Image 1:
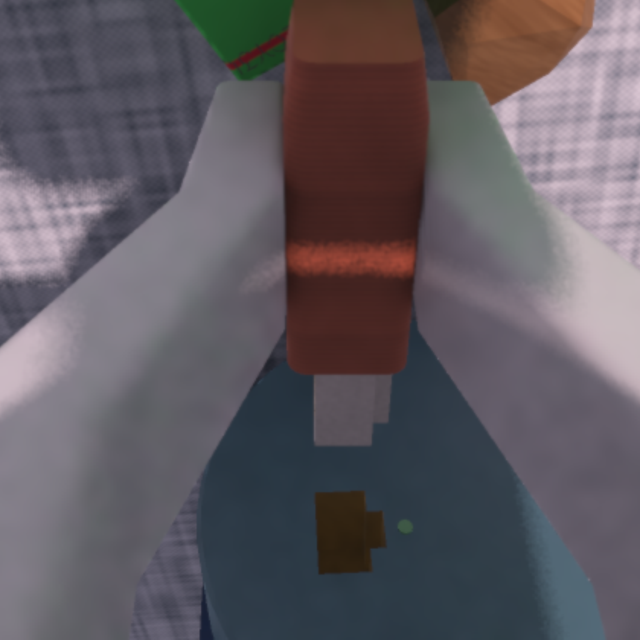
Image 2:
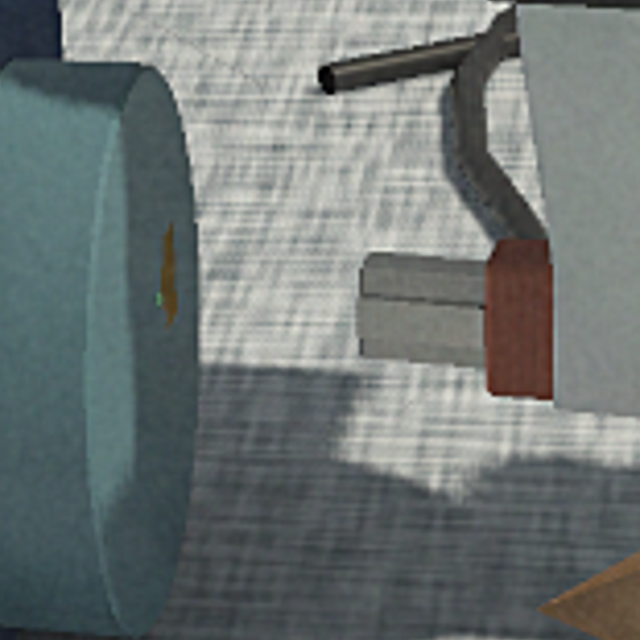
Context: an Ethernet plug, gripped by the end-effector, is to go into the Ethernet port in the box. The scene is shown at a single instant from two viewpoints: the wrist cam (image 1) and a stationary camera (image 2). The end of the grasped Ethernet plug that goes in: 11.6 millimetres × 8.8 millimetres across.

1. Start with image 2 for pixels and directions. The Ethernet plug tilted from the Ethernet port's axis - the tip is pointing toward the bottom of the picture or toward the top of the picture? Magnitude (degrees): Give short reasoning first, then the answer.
Tip at [364, 304]
20 mm back along its center line: [534, 319]
If it were straight, that would be at [535, 313]
The difference has a component of 5.9 px toward the bottom of the picture
At about 8.35 px/mm, that's 5.9 / 8.35 = 0.7 mm
Its rear end leans asin(0.7 / 20) = 2° that way, so its tip points toward the top of the picture
So: up, 2°
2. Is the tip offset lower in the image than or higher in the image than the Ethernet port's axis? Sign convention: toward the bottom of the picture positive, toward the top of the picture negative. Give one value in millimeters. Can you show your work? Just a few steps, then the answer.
Tip at [364, 304], Ethernet port at [170, 275]
Gap along the axis ≈ 23.4 mm
Pushed straight in, it lands at [171, 293]
Its miss has a component of 17.7 px toward the bottom of the picture
Scale that way ≈ 8.07 px/mm
Offset = 17.7 / 8.07 = 2.2 mm
So: 2.2
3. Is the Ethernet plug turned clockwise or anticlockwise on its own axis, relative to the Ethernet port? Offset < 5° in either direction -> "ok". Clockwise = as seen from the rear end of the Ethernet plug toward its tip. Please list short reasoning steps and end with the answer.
Across its tip, its midline runs from [364, 258] to [364, 349]
Matched to the Ethernet port, that would run from [363, 259] to [364, 348]
So it's rolled about 2° clockwise
So: ok
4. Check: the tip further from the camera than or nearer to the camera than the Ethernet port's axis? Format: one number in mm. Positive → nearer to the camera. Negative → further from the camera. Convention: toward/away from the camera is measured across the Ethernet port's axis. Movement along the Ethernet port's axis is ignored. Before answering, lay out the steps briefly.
Image 2: tip at [364, 304], Ethernet port at [170, 275]
Image 1: tip at [341, 408], Ethernet port at [342, 530]
Let g be the gap along the axis, d the offset away from image 2's camera, and s the offset downward in image 2
s ≈ 2.2 mm
In image 2 it looks 23.1 mm out along the axis: 0.98 g + 0.18 d = 23.1
In image 1 it looks -0.2 mm across the axis (right is positive): -0.96 d + 0.27 s = -0.2
Solving: g = 23.4 mm, d = 0.8 mm
So: -0.8
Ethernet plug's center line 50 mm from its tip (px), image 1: [354, 42]
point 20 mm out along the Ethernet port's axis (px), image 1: [343, 440]
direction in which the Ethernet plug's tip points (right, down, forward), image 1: [0.00, 0.80, 0.59]
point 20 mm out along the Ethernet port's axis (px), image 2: [335, 284]
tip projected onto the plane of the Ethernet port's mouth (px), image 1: [341, 515]
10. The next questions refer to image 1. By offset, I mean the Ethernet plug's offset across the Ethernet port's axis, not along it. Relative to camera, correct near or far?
Near
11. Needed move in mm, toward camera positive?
2.3 mm
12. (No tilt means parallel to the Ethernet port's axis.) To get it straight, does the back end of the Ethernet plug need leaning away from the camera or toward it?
Toward the camera
